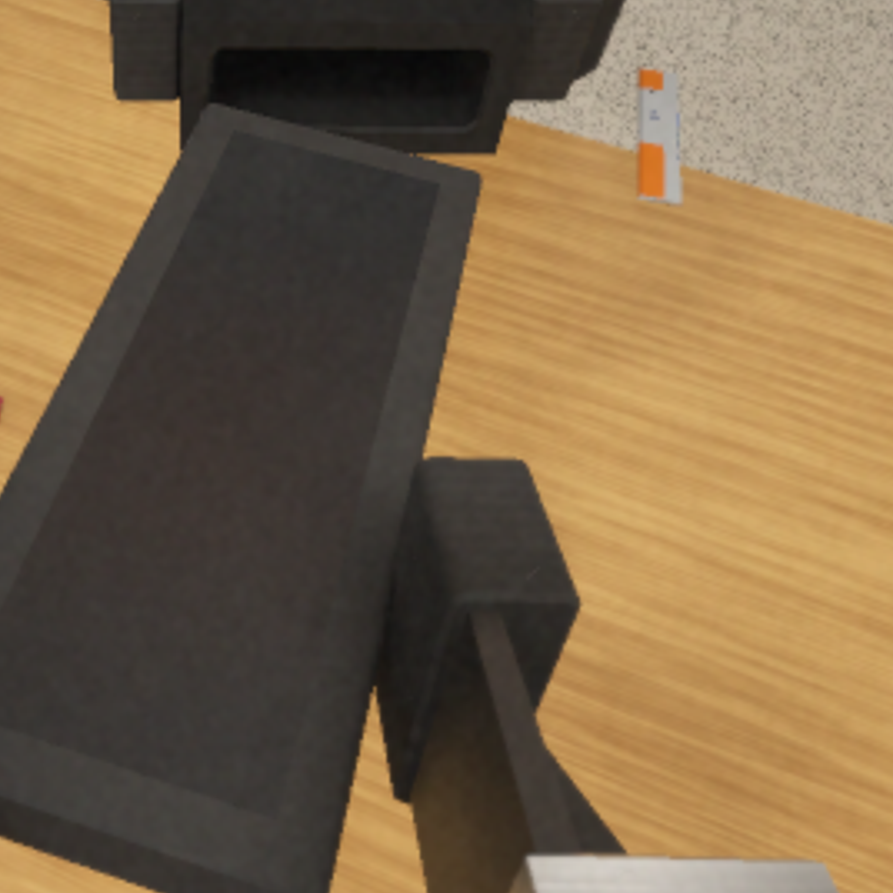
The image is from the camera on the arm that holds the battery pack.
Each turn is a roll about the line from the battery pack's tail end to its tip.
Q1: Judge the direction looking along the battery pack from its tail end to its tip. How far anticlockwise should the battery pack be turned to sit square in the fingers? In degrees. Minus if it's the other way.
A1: 4.2
